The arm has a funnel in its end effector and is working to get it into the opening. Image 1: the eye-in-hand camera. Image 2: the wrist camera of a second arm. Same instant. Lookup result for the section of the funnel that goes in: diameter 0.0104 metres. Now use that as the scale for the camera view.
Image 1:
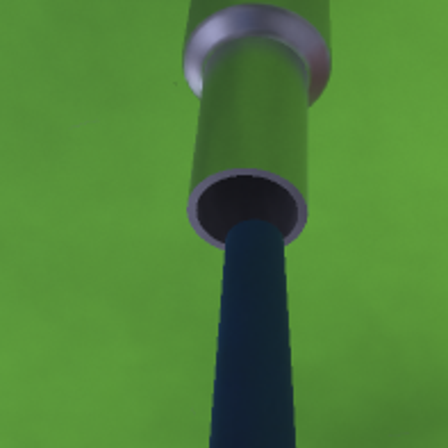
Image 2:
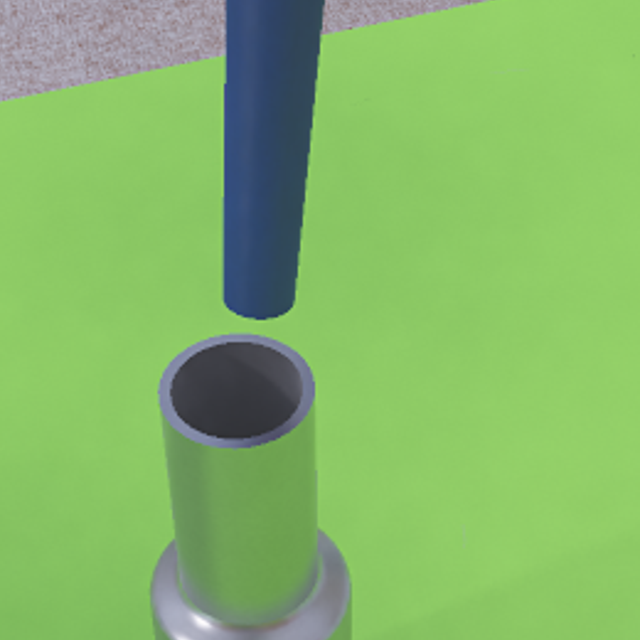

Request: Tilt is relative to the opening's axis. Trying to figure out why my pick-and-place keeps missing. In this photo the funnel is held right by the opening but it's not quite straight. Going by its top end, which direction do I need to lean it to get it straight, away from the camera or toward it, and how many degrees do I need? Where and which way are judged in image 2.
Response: Toward the camera, 7°
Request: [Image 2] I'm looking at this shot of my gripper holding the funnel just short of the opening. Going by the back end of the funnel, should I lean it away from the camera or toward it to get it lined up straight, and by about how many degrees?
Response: Toward the camera, 7°
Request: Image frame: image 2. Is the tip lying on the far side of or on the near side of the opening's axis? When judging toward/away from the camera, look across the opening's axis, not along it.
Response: Far side
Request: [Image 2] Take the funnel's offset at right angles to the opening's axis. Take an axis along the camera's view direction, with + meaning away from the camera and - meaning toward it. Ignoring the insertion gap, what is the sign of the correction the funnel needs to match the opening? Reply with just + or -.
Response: -
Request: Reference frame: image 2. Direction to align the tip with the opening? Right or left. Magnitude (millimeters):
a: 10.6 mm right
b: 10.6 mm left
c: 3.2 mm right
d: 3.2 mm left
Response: d
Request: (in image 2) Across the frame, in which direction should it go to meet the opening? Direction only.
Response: left
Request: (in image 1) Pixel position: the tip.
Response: [254, 243]
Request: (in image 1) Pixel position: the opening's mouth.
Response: [247, 213]
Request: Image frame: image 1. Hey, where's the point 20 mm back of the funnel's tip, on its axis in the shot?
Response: [253, 339]
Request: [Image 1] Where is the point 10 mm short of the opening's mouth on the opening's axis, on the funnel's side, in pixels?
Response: [244, 260]
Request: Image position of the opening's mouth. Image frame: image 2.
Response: [236, 389]
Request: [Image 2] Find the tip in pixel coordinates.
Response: [258, 297]
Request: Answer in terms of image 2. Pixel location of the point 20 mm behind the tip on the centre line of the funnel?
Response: [267, 145]
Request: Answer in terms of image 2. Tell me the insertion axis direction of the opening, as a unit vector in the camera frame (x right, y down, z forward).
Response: [0.04, 0.65, 0.76]
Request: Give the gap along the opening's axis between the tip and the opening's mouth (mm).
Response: 10.9
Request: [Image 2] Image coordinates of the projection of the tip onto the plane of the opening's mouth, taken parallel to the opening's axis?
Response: [262, 364]
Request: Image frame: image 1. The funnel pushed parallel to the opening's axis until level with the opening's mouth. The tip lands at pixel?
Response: [257, 190]
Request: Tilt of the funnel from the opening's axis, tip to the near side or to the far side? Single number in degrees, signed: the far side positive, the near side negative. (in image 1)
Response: +8
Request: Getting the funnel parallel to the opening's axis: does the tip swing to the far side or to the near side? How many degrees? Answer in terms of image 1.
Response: 8 degrees to the near side
